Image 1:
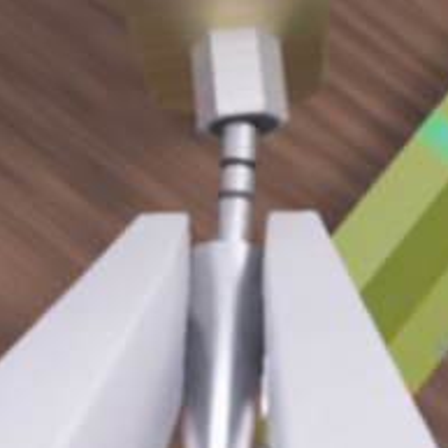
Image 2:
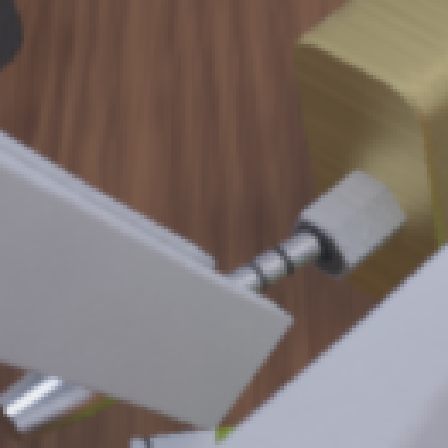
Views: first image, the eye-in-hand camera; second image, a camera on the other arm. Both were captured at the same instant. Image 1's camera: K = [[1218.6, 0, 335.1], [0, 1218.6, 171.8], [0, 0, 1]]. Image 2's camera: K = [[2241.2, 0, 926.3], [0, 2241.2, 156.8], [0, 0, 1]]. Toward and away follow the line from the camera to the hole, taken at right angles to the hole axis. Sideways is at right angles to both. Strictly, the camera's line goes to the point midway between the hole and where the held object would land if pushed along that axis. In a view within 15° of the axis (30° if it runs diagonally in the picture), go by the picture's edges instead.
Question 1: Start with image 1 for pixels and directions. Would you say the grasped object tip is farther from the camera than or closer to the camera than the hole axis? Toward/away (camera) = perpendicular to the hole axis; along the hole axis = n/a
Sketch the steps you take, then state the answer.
Image 1: tip at (240, 125), hole at (243, 126)
Image 2: tip at (314, 242), hole at (319, 248)
Let g be the gap along the axis, d the offset away from image 1's camera, and s the offset to the right in image 1
s ≈ -0.3 mm
In image 1 it looks -0.1 mm out along the axis: 0.93 g + 0.36 d = -0.1
In image 2 it looks -0.9 mm across the axis (down is positive): 0.6 d + 0.8 s = -0.9
Solving: g = 0.3 mm, d = -1.1 mm
=> Closer

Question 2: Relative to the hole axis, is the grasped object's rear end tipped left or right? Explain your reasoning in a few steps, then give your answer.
Tip at (240, 125)
30 mm back along its center line: (220, 412)
If it were straight, that would be at (268, 412)
The difference has a component of 47.9 px left
At about 10.36 px/mm, that's 47.9 / 10.36 = 4.6 mm
Its rear end leans asin(4.6 / 30) = 9° that way, so its tip points right
=> Left

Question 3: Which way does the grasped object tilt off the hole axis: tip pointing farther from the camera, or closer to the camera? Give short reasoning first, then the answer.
If it were straight, the grasped object would be seen about 69° from end-on
It's seen about 67° from end-on
Its rear end leans 69 - 67 = 2° closer to the camera, so its tip points farther from the camera
=> Farther
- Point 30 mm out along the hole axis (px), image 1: (271, 410)
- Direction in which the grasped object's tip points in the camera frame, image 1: [0.04, -0.93, 0.36]
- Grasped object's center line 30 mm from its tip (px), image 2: (87, 375)
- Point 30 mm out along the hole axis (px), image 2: (123, 410)
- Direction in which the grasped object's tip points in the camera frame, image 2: [0.66, -0.46, 0.59]
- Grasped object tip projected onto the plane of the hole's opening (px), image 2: (316, 240)
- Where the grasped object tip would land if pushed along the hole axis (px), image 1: (240, 122)

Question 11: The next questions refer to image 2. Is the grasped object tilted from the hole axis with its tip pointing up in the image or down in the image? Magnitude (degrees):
Down, 8°

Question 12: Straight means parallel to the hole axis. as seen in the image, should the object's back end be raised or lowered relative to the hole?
it should be lowered.
